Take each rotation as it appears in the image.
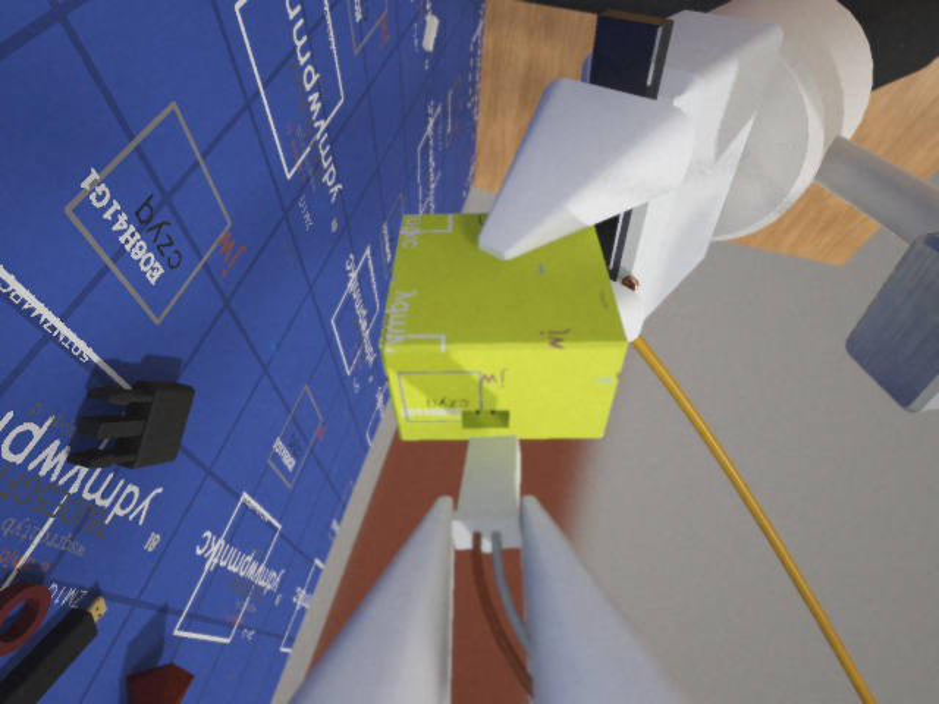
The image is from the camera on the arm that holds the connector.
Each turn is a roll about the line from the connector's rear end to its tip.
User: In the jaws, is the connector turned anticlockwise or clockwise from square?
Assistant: Anticlockwise
